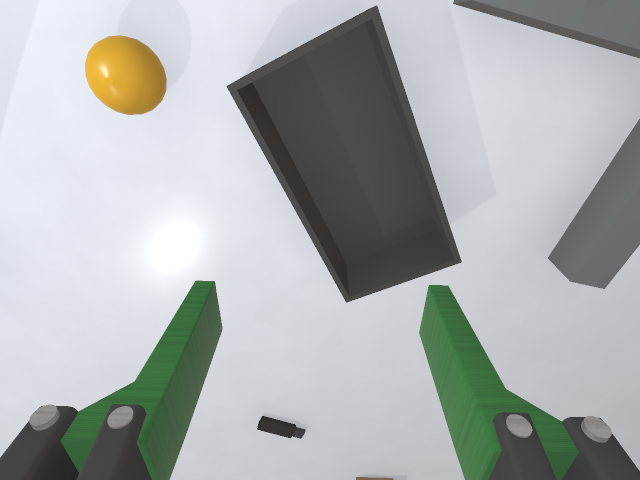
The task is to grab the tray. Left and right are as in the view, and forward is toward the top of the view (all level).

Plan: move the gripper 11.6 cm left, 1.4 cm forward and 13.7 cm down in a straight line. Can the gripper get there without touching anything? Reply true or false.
true
